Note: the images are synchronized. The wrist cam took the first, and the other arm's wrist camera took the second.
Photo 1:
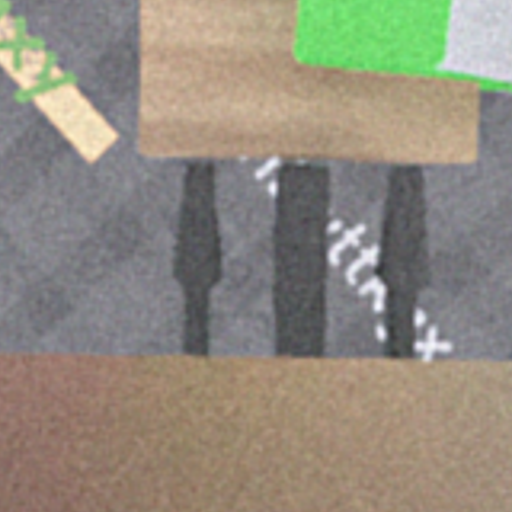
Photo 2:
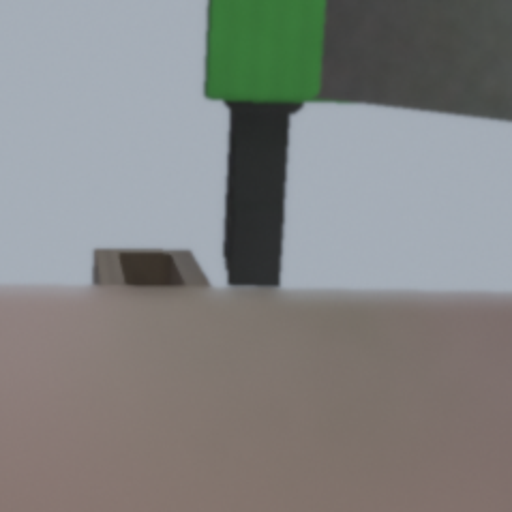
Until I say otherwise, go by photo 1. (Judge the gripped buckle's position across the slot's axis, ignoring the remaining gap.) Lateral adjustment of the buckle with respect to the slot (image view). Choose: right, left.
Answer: Right
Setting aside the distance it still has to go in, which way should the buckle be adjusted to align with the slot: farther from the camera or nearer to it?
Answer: Farther
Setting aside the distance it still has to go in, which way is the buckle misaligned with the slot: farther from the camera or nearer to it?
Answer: Nearer
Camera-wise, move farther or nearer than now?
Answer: Farther
